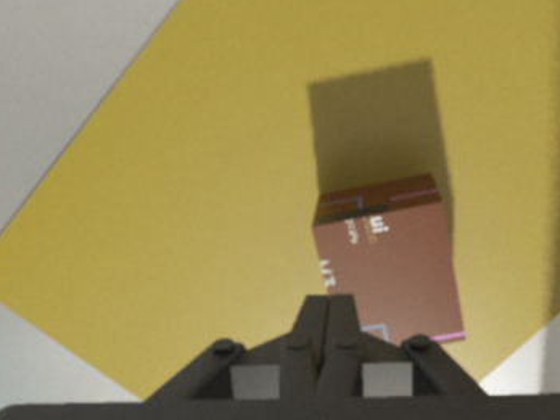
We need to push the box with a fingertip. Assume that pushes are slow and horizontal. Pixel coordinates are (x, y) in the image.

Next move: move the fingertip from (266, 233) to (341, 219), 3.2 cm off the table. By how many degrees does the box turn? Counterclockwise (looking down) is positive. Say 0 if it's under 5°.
-29
